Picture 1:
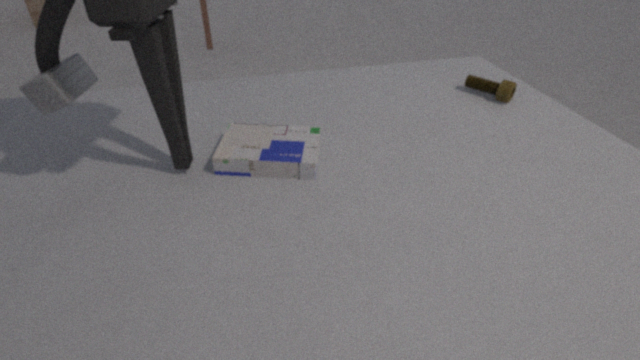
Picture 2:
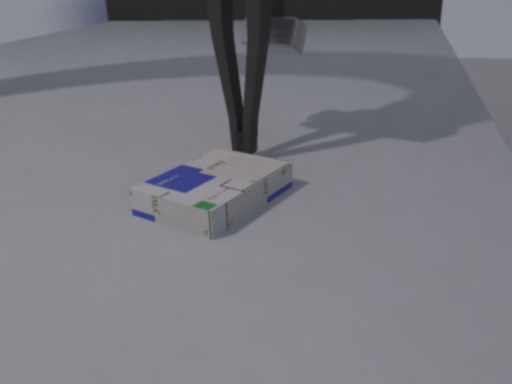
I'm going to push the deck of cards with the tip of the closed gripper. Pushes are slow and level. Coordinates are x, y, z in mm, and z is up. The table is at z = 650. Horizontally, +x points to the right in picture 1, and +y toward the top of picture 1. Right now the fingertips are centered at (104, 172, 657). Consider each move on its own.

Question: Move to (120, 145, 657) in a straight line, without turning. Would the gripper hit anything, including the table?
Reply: No

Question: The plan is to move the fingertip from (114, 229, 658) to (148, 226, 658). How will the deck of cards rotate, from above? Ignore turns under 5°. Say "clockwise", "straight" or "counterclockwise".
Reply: clockwise

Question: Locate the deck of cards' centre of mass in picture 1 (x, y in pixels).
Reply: (270, 149)

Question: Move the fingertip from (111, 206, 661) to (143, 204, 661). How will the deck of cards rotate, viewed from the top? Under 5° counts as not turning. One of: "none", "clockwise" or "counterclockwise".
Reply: none

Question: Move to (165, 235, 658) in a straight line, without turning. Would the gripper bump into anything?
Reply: Yes.
